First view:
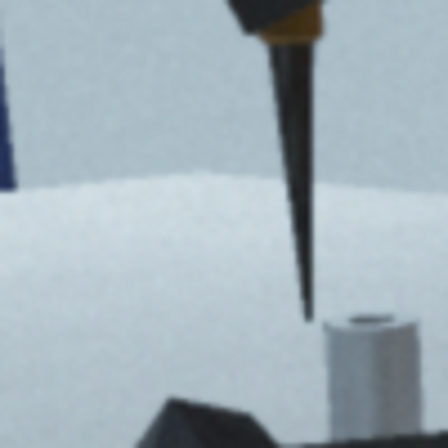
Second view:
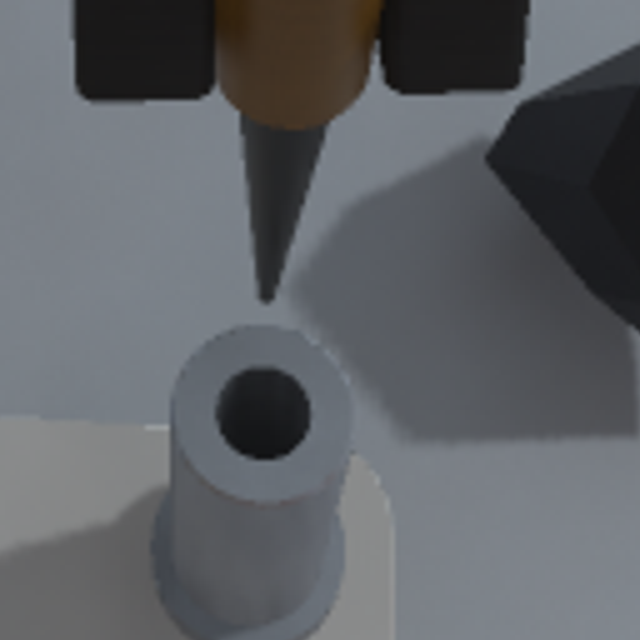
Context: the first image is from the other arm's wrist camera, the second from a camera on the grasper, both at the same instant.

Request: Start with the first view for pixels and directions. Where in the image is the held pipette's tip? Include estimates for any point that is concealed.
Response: (308, 320)
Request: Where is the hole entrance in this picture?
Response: (371, 319)
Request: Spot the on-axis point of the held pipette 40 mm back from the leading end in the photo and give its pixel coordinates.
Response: (291, 50)
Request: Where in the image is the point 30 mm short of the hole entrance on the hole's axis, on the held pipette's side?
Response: (360, 120)
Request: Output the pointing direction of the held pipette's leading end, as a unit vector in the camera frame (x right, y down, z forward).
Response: [0.02, 0.97, 0.26]
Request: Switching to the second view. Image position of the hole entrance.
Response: (263, 412)
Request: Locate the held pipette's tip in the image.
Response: (266, 295)
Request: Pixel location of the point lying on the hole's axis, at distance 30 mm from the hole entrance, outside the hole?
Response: (279, 272)
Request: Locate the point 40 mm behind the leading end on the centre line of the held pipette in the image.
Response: (289, 71)
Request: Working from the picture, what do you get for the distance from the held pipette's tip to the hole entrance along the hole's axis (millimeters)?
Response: 0 mm
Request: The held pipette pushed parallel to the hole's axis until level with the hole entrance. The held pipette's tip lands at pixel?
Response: (266, 296)
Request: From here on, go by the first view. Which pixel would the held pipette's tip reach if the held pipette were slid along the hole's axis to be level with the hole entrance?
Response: (308, 321)
